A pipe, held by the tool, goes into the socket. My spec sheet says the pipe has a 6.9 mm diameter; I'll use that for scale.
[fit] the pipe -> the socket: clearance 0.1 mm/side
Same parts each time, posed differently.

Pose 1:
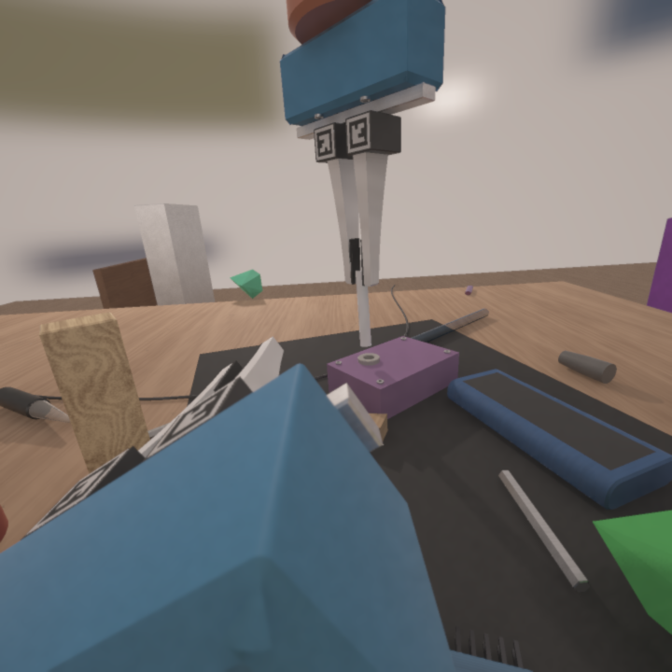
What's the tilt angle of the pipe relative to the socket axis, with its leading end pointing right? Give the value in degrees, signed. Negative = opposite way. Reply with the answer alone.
2
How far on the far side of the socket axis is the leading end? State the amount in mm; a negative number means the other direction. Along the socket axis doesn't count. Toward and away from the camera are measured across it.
0.4
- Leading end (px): (365, 345)
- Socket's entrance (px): (368, 356)
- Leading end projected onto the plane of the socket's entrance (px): (366, 356)
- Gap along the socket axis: 7.9 mm

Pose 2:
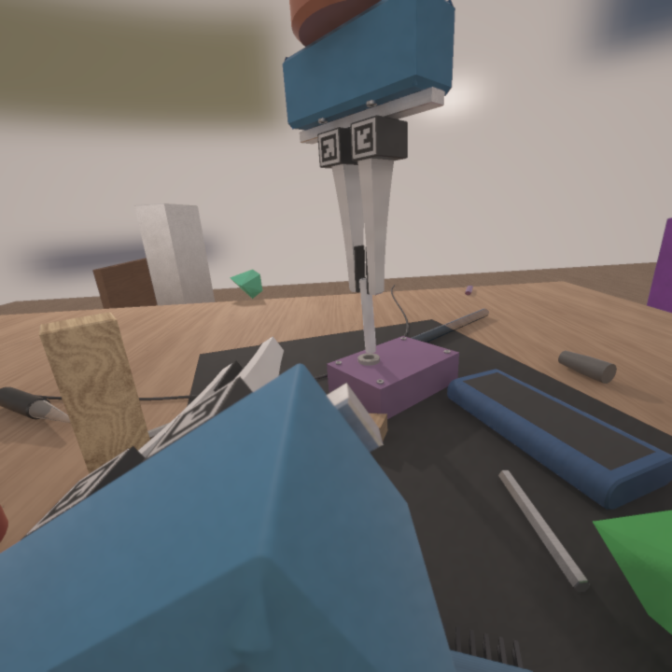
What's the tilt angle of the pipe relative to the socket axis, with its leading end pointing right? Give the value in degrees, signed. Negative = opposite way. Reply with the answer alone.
3
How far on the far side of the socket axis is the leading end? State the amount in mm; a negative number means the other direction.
1.4
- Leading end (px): (370, 350)
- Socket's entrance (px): (368, 356)
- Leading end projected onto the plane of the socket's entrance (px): (371, 356)
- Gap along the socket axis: 3.7 mm

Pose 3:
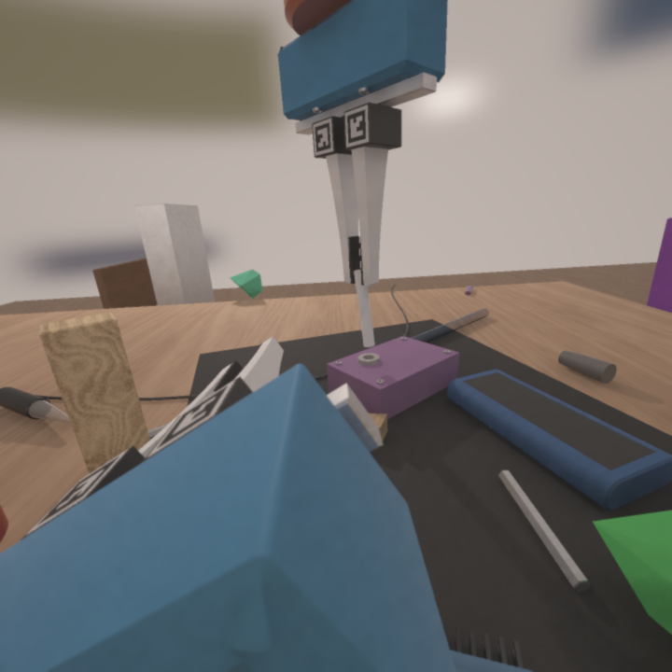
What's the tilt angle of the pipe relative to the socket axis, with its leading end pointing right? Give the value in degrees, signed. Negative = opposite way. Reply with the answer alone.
5
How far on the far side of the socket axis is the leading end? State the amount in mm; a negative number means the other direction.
-3.6
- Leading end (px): (369, 345)
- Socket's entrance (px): (368, 356)
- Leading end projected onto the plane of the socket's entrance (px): (369, 359)
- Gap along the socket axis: 9.3 mm

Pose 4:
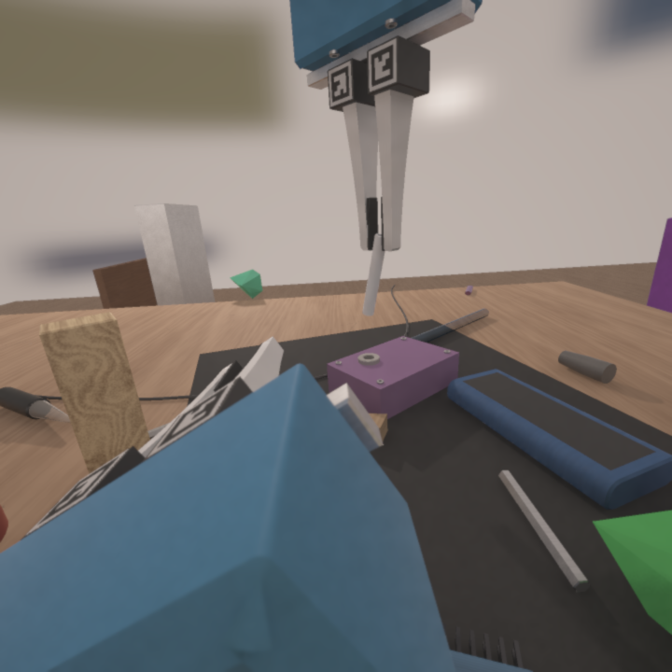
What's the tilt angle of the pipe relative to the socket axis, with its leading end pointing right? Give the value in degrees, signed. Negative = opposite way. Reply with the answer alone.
-11
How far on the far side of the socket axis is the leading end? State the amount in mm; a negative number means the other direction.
-3.6
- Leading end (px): (367, 313)
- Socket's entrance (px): (368, 356)
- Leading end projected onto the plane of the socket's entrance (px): (369, 359)
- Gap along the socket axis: 30.1 mm

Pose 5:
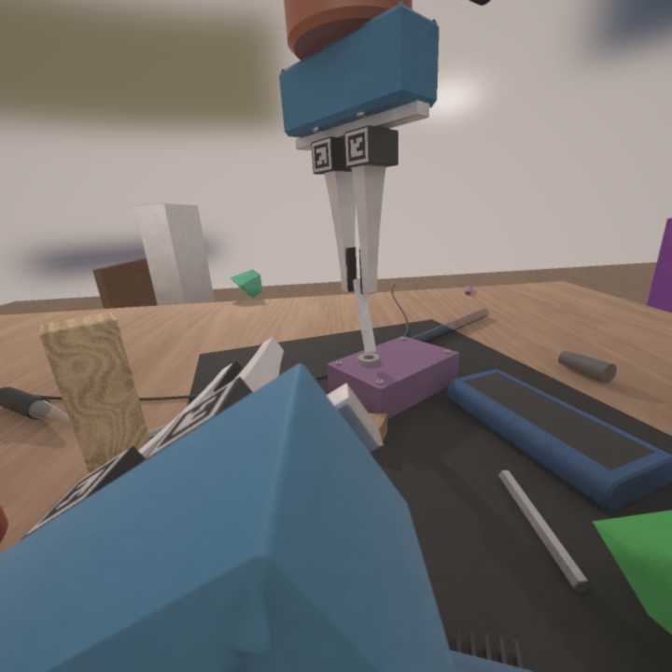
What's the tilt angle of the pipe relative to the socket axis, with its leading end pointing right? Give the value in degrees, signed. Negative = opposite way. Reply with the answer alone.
8
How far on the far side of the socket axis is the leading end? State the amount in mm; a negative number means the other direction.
-7.1
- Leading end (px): (370, 352)
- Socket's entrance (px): (368, 356)
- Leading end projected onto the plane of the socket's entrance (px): (371, 361)
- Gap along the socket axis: 5.8 mm

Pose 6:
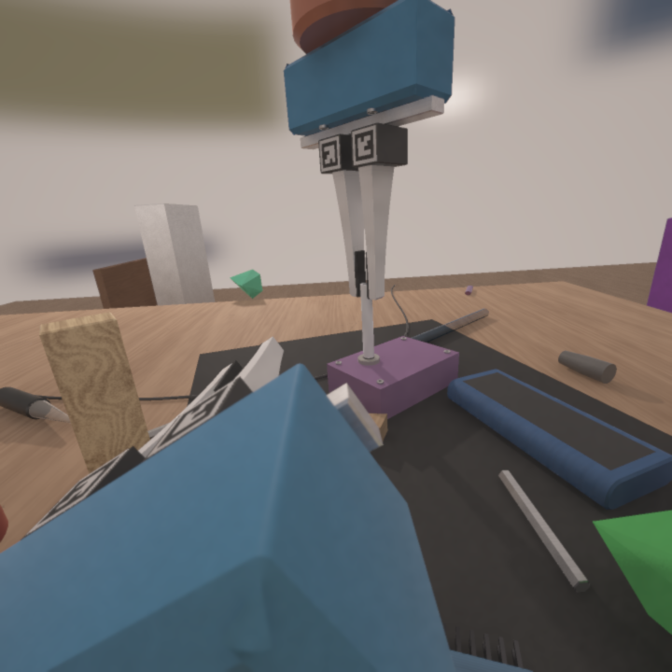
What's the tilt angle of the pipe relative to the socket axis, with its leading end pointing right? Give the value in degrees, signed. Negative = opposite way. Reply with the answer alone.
0
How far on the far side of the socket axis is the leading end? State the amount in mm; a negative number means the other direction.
-0.1
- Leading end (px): (368, 356)
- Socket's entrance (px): (368, 356)
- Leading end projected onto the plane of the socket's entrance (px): (368, 357)
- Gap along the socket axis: 0.7 mm

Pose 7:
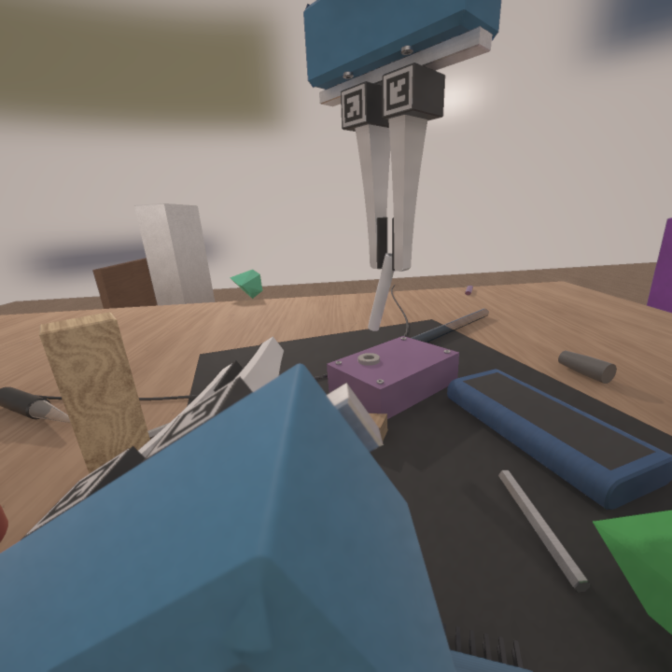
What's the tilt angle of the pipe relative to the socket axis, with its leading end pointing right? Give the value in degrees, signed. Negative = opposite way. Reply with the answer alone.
-14
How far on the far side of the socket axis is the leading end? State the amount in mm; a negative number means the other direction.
-2.9
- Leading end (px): (373, 327)
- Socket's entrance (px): (368, 356)
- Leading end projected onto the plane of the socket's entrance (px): (374, 358)
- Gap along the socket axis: 20.6 mm

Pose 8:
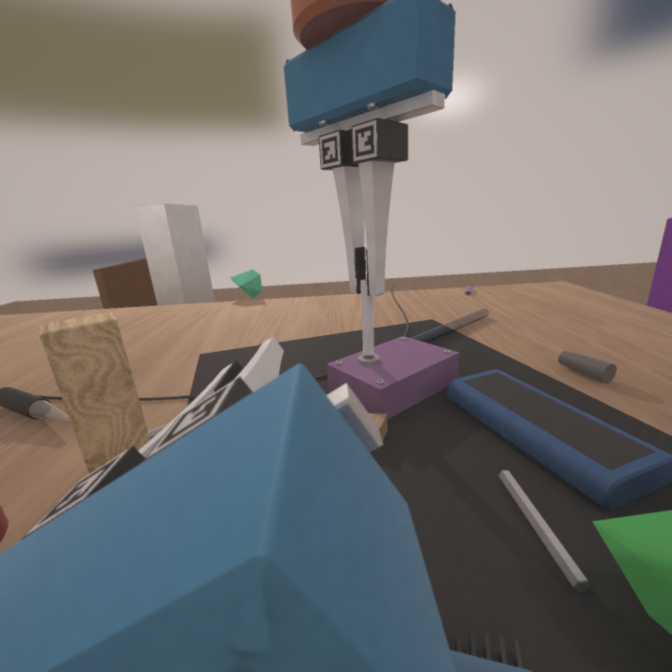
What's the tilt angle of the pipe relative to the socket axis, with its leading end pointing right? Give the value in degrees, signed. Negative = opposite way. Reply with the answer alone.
0
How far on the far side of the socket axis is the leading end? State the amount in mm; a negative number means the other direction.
0.0
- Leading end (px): (368, 353)
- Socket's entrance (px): (368, 356)
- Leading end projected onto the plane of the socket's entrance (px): (368, 356)
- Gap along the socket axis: 2.6 mm
